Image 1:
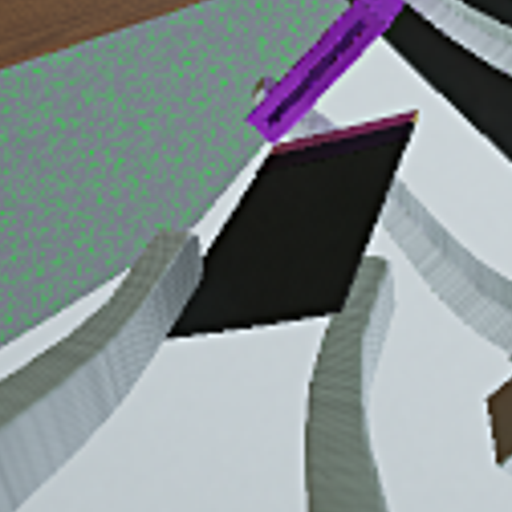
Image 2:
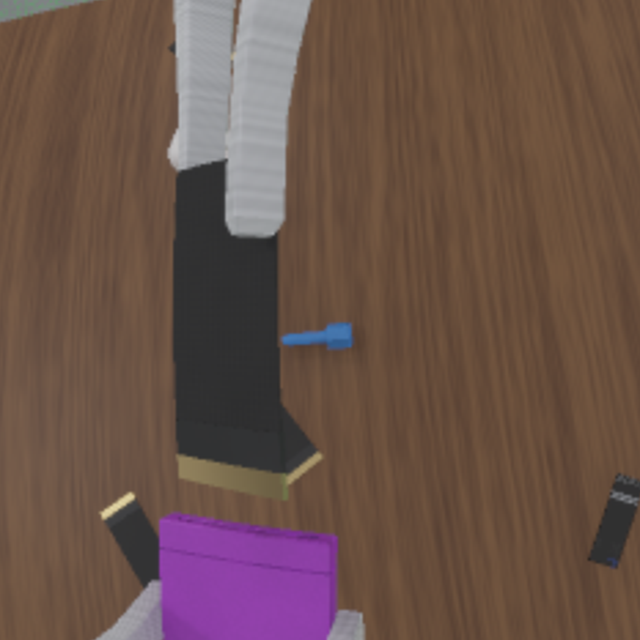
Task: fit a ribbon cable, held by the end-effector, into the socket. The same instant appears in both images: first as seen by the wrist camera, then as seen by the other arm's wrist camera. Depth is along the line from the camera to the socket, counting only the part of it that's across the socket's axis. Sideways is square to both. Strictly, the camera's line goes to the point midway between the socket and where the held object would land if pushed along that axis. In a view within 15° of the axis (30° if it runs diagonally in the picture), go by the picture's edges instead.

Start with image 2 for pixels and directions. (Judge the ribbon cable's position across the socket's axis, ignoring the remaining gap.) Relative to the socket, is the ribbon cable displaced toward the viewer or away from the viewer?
Toward the viewer

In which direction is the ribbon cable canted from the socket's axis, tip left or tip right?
Right

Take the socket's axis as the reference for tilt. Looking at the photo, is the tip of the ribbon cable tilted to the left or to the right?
To the right.

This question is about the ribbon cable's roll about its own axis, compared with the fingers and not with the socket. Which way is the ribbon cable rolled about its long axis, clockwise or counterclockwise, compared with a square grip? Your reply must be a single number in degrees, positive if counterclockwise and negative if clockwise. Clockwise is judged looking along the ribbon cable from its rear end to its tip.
20

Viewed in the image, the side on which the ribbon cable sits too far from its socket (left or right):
Left

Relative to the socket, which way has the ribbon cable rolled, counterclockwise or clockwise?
Clockwise

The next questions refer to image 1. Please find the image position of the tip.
(345, 130)

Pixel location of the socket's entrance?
(314, 74)

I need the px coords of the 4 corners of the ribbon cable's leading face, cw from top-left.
(274, 144), (417, 109), (419, 115), (276, 150)

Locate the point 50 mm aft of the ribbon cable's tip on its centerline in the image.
(247, 319)

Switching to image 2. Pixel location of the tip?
(229, 488)

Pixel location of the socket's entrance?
(246, 528)

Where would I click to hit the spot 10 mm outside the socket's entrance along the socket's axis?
(247, 471)

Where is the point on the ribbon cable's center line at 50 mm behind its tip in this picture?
(224, 169)

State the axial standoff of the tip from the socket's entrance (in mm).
8.5 mm

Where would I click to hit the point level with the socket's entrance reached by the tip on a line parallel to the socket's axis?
(229, 540)

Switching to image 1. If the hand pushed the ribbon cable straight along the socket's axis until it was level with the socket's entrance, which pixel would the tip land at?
(356, 112)
